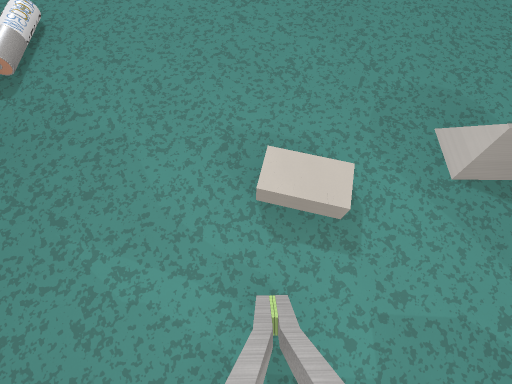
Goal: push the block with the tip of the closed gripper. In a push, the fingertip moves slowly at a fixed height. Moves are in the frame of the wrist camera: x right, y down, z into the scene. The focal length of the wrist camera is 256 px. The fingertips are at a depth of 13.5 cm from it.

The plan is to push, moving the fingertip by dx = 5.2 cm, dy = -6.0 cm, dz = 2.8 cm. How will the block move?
It slides, and turns counterclockwise by about 35° (seen from above).
